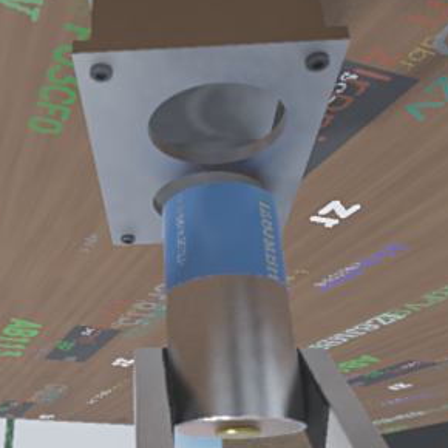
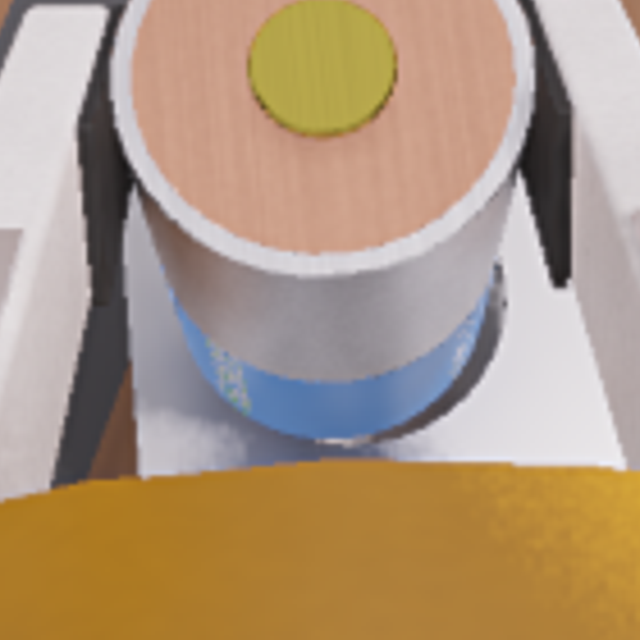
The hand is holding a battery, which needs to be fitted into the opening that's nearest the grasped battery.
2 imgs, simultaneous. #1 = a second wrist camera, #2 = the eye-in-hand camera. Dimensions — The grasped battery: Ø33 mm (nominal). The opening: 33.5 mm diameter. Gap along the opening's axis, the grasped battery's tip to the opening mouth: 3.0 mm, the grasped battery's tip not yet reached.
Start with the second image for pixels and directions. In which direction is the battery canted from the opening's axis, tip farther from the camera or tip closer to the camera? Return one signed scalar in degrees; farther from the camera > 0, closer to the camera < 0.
0.2
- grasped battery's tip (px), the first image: (218, 209)
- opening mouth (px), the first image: (209, 201)
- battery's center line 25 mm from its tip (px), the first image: (225, 290)
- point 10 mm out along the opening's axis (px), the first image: (211, 231)
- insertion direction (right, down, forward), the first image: [0.00, -0.88, 0.48]
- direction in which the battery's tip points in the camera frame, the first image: [0.00, -0.87, 0.48]
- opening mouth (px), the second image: (354, 297)
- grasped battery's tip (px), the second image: (330, 292)
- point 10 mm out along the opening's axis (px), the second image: (354, 270)
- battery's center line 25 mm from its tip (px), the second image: (328, 219)
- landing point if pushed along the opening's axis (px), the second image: (331, 299)
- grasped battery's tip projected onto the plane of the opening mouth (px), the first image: (217, 200)
